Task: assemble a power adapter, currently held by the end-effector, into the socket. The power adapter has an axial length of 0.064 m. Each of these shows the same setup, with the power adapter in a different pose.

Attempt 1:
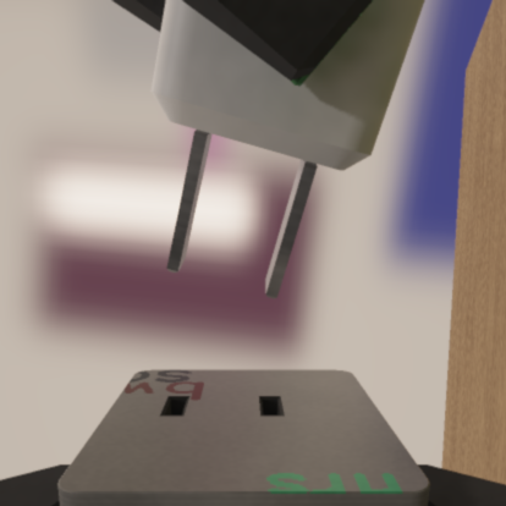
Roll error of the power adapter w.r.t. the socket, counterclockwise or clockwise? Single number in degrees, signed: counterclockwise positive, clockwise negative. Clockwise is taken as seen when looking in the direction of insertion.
-1
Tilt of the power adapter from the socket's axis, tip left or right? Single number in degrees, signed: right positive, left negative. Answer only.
-14
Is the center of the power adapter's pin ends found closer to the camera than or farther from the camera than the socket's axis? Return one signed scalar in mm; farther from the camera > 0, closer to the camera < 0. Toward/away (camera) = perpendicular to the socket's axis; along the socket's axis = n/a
+3
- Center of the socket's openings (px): [223, 405]
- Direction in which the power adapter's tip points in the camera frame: [-0.25, 0.87, 0.43]

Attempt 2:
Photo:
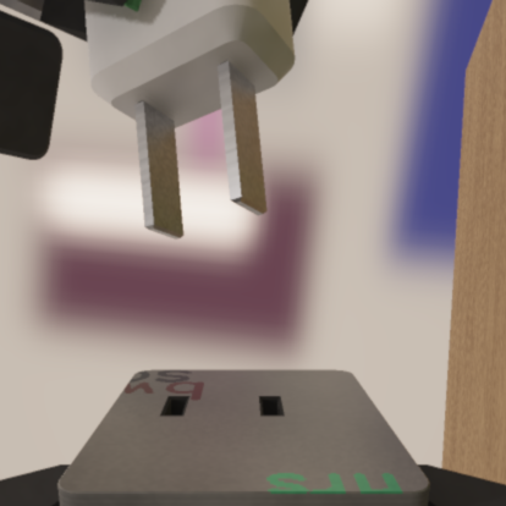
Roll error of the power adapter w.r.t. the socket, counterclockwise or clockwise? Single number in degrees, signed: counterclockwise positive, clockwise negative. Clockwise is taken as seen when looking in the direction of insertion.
-29
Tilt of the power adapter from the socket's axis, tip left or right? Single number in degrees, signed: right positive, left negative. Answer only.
+4
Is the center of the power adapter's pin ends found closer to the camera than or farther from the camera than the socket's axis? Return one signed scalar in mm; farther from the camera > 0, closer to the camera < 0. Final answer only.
+2
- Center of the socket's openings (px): [223, 405]
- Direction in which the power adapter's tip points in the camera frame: [0.09, 0.99, -0.07]

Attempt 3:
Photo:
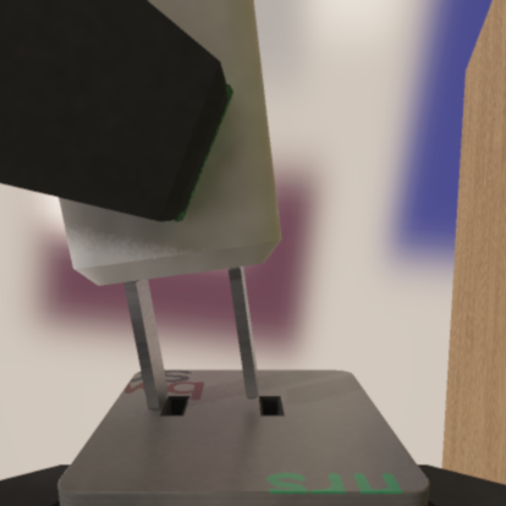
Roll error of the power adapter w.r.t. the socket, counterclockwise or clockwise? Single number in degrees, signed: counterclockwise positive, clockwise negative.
-2
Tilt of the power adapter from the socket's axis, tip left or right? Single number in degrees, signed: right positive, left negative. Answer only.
+8
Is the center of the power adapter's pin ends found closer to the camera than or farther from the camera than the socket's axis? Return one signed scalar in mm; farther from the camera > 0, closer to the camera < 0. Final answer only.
0
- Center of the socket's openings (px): [223, 405]
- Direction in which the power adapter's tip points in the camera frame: [0.14, 0.96, 0.25]

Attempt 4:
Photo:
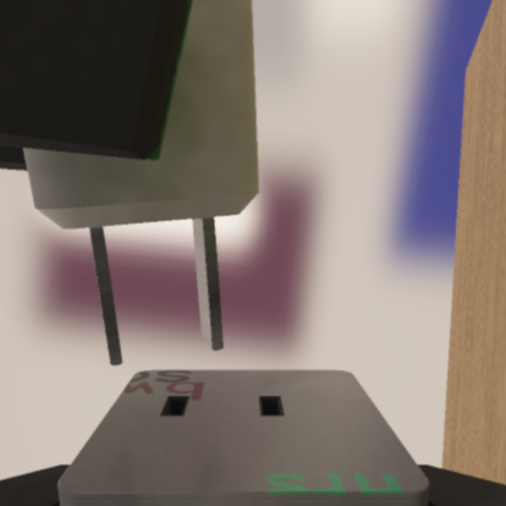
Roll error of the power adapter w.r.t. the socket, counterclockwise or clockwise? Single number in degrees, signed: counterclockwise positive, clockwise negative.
+16
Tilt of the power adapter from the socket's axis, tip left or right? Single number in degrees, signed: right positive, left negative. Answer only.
+4
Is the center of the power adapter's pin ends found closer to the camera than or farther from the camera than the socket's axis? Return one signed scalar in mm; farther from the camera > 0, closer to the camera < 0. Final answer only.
+1
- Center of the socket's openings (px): [223, 405]
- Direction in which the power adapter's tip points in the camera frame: [0.05, 0.93, 0.36]

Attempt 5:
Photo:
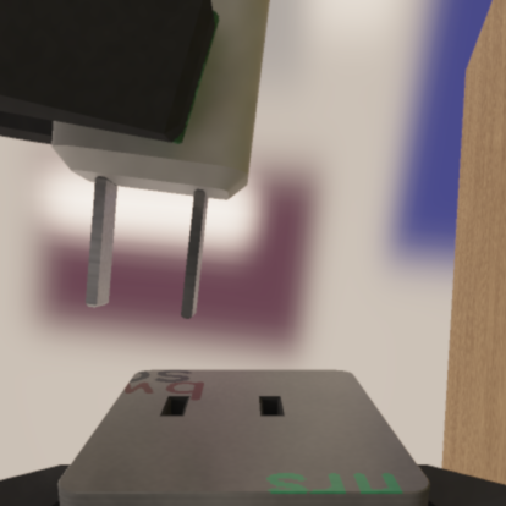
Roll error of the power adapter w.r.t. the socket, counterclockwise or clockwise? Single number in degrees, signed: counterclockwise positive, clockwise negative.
0
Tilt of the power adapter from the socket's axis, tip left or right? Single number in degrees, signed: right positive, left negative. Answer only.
-8
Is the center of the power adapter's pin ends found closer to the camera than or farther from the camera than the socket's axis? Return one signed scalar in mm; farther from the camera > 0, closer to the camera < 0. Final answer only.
+8
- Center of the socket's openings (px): [223, 405]
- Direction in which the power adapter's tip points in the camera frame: [-0.13, 0.98, 0.17]

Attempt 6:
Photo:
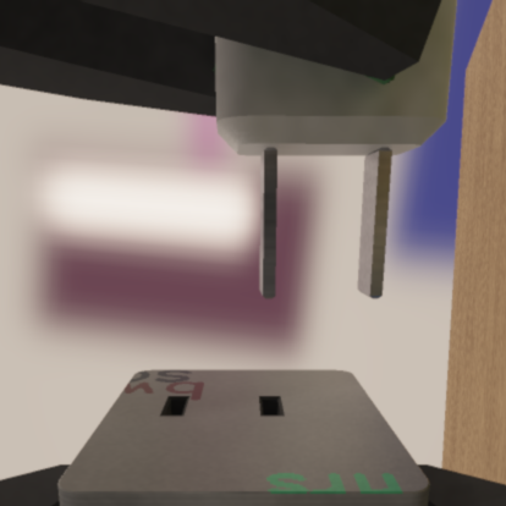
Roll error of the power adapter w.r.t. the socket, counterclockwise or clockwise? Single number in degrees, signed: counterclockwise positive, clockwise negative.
+2
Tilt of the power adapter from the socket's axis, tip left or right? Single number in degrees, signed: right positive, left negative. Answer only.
0
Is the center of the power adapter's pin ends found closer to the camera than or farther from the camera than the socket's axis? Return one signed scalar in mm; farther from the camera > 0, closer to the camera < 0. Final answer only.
0
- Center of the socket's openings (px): [223, 405]
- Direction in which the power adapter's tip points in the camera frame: [0.00, 0.97, 0.26]

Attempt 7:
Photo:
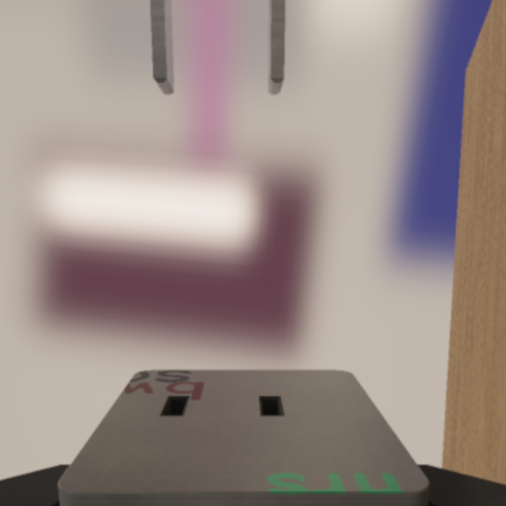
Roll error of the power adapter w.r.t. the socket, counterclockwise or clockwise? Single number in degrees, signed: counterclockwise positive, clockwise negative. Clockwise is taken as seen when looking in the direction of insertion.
0
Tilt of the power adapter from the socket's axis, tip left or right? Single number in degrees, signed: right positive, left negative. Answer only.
0
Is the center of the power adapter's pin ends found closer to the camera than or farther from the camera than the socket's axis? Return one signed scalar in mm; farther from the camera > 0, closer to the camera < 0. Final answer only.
0
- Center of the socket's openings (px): [223, 405]
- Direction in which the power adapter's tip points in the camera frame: [0.00, 0.97, 0.26]

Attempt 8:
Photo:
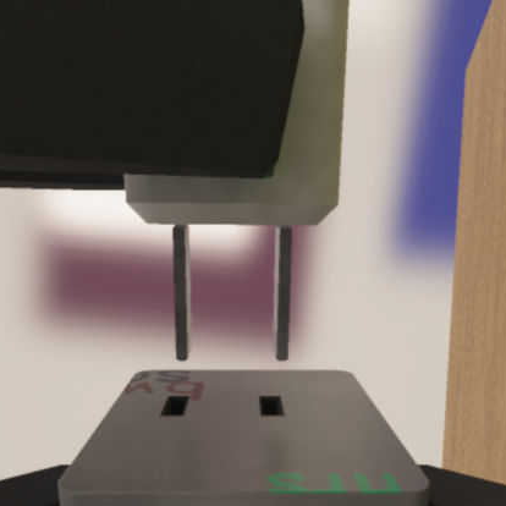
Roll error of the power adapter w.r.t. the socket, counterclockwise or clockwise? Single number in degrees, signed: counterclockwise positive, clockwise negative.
+1
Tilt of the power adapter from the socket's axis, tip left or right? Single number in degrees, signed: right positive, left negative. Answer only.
0
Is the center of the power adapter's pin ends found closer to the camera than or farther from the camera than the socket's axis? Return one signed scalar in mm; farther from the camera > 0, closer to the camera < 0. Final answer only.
+1
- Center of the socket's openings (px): [223, 405]
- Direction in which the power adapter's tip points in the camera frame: [-0.01, 0.96, 0.27]
